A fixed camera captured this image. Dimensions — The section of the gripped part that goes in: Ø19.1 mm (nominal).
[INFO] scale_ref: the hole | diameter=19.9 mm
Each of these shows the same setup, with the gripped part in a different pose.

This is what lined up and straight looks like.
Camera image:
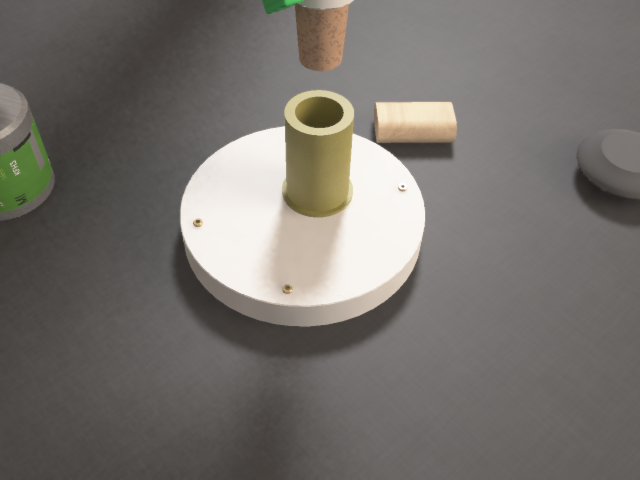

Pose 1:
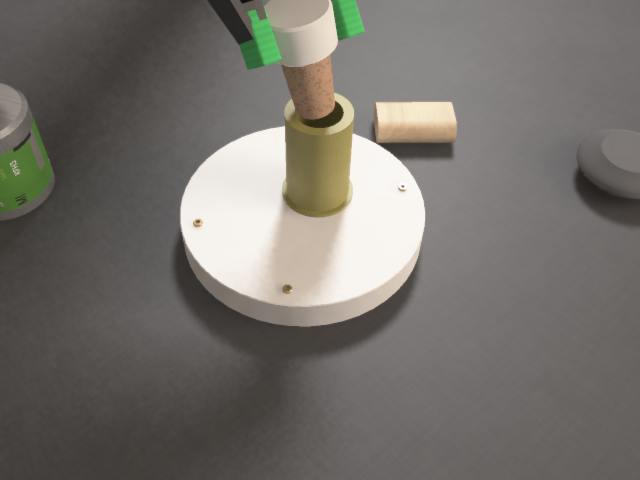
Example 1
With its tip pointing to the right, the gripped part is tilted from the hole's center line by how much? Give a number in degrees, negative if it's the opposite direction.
10
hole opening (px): (319, 112)
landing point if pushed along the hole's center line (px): (315, 110)
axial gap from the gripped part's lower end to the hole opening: 2.1 mm

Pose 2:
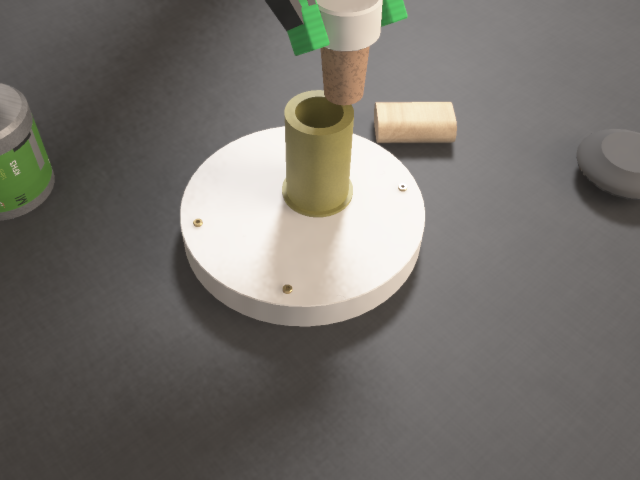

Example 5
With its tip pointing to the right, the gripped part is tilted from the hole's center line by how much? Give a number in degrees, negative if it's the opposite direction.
1
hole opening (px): (319, 112)
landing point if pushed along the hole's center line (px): (343, 98)
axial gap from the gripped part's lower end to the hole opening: 2.9 mm

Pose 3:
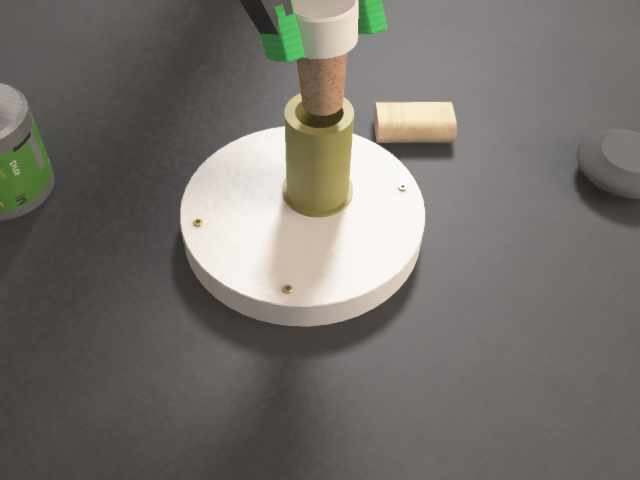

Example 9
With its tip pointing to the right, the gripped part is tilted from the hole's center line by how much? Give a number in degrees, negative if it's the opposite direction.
2
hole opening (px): (319, 112)
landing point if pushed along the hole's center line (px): (322, 116)
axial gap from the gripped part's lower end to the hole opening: 7.0 mm

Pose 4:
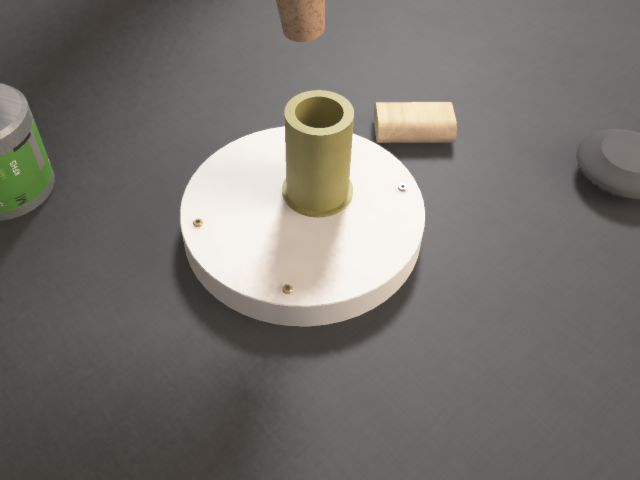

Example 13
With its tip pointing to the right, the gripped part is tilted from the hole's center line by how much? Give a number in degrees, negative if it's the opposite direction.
6
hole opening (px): (319, 112)
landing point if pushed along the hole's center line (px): (303, 92)
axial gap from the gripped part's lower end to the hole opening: 30.8 mm

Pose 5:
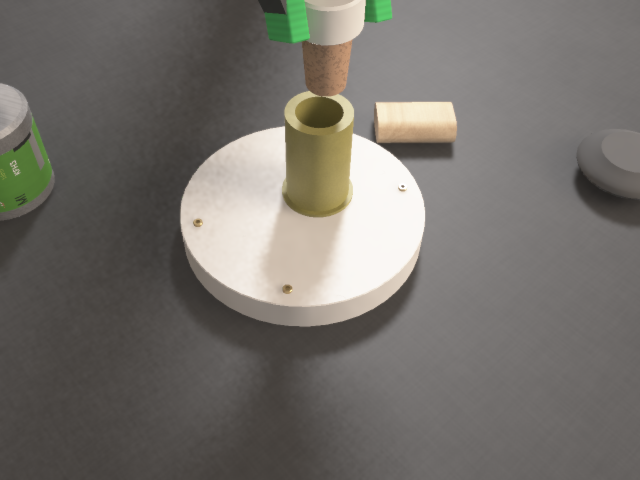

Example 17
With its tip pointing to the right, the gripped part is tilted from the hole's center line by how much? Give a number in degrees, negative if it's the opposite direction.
0
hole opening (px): (319, 112)
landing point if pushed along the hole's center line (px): (325, 106)
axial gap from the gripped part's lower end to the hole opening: 12.0 mm
